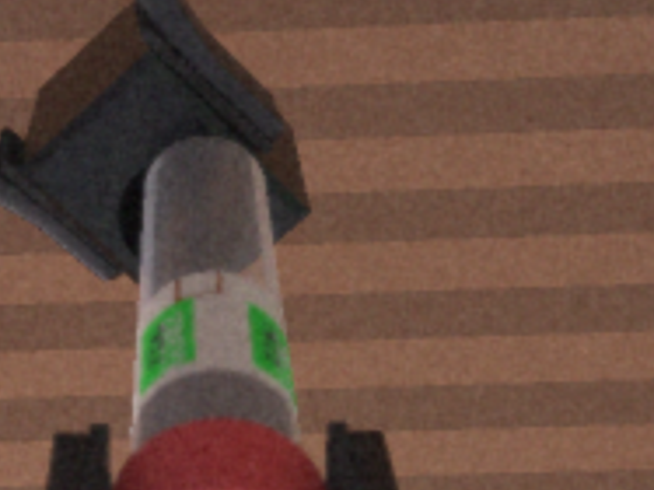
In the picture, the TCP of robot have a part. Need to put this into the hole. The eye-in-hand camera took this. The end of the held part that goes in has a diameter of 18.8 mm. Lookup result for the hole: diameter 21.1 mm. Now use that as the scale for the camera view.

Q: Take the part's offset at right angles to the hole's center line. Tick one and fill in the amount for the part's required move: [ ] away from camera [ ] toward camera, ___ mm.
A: Away from camera, 5.8 mm
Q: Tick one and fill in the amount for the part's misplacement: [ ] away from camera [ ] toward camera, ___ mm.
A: Toward camera, 5.8 mm
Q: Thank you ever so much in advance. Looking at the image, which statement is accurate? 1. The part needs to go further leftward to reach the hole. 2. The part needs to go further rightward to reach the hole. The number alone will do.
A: 1
